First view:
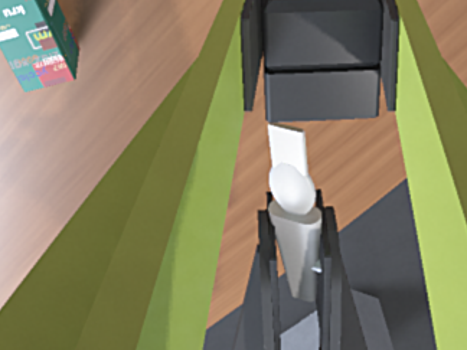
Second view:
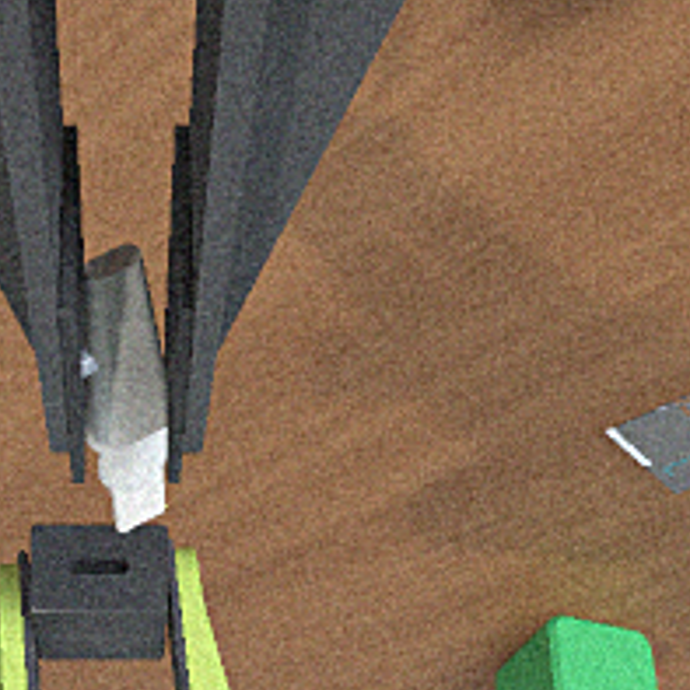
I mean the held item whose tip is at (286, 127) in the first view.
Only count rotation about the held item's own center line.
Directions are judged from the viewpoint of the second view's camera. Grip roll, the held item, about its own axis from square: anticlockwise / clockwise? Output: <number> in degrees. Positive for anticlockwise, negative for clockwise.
29

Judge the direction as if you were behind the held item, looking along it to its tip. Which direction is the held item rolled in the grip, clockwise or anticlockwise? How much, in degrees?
Anticlockwise, 29°

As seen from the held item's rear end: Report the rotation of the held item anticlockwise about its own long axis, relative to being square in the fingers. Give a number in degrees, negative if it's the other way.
29
